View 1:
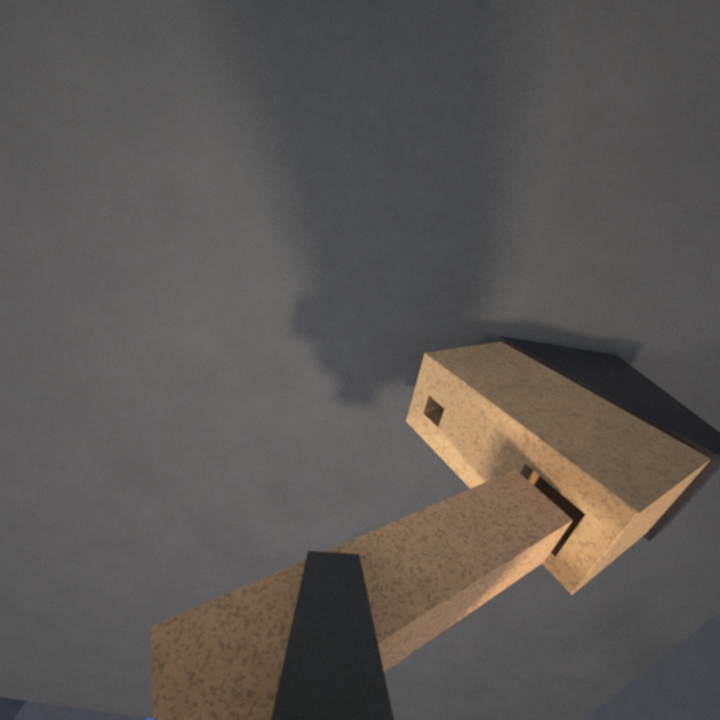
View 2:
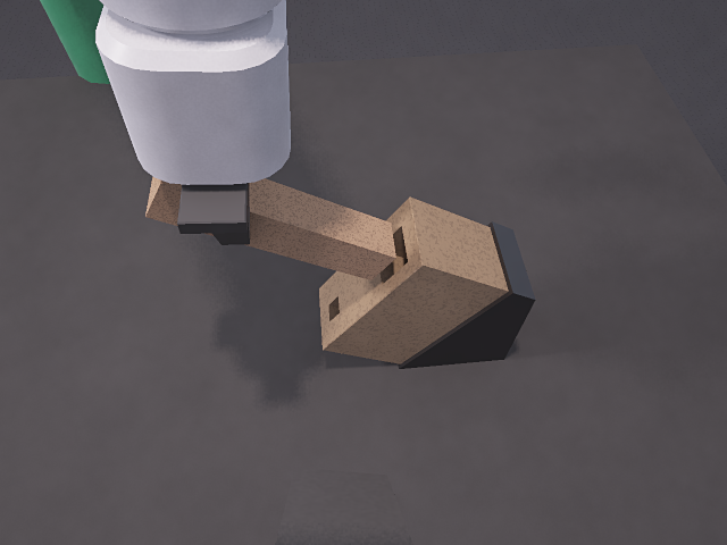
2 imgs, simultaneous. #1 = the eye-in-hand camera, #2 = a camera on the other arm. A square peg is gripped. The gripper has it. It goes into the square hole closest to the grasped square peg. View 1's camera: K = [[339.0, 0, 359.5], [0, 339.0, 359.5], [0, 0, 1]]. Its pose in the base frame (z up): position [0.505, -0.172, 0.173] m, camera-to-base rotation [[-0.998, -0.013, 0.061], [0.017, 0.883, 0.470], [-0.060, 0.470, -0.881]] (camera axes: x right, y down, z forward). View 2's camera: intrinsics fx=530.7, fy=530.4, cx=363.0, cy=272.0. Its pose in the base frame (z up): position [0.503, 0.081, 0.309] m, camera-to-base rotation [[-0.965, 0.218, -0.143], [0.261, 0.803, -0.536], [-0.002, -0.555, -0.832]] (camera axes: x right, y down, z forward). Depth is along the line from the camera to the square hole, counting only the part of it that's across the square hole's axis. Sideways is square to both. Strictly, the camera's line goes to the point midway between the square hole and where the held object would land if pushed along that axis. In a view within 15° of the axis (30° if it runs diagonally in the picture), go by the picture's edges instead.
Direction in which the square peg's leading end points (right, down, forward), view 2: [0.84, 0.24, 0.49]
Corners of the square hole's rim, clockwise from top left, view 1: [525, 463], [585, 514], [555, 557], [503, 505]
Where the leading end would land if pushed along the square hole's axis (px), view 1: [540, 508]
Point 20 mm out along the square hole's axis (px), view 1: [503, 530]
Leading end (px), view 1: [529, 514]
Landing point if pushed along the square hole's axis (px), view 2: [391, 255]
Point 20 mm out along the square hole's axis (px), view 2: [358, 245]
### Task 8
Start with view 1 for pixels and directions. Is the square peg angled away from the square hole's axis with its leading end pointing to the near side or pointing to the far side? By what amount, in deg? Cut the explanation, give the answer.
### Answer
Far side, 1 deg
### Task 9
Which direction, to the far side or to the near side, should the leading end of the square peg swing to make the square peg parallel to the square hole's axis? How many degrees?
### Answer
Near side, 1 deg
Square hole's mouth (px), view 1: [539, 509]
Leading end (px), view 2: [381, 251]
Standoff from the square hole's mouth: 6.4 mm
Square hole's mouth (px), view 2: [391, 255]
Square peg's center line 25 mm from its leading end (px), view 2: [338, 238]
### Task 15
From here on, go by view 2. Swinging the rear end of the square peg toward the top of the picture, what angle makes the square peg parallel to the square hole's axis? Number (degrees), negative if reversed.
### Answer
0
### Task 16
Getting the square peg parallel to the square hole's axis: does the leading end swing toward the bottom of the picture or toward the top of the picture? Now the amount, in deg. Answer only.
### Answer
0 deg
